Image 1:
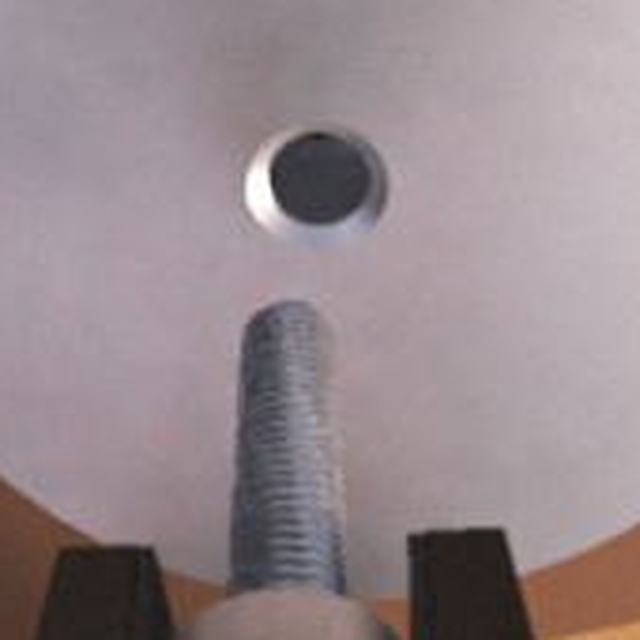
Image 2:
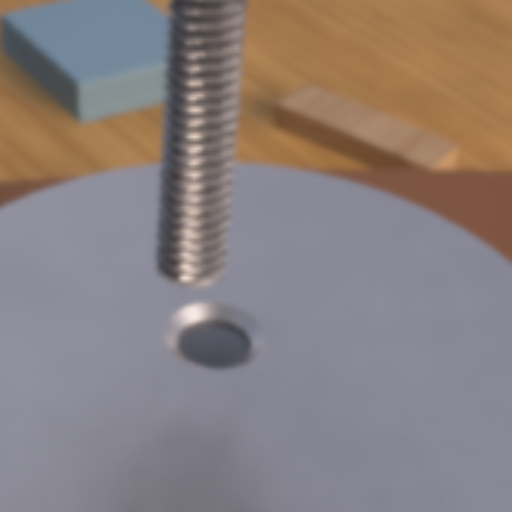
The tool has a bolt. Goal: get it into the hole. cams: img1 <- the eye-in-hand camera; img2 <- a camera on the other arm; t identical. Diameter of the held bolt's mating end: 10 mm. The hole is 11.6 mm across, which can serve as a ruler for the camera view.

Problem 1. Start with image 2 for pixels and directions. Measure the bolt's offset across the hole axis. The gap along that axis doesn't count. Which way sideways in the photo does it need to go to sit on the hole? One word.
right

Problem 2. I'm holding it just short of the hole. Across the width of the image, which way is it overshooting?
To the left.

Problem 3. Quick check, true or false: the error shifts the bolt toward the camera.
True

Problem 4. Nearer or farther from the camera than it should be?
nearer

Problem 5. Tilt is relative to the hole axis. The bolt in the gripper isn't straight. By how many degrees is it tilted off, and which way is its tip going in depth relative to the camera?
7°, tip toward the camera
